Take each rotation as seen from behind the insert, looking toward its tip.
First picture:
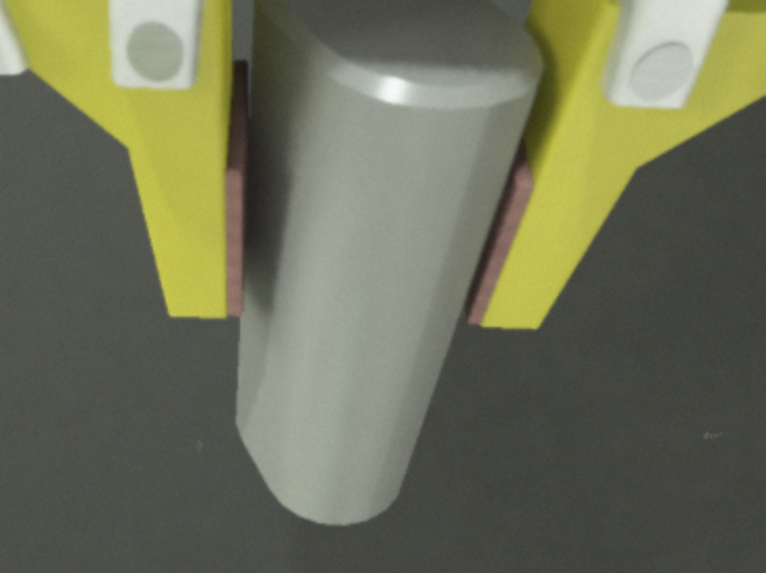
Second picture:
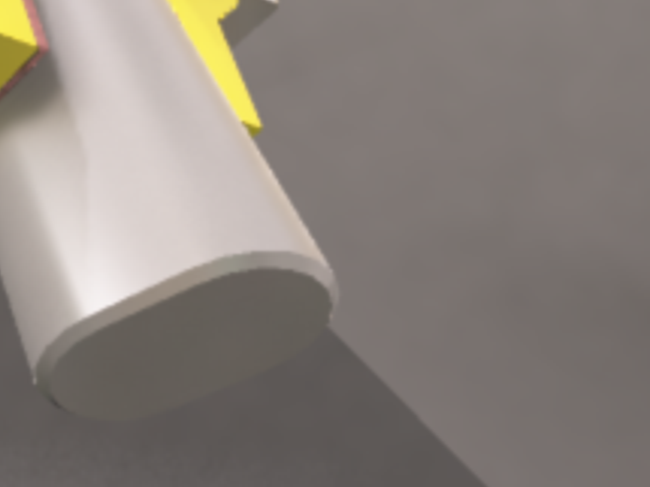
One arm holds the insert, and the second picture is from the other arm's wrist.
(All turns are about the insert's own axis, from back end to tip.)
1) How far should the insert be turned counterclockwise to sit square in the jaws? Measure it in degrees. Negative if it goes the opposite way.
-26

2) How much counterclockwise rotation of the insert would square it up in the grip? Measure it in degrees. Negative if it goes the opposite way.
-26
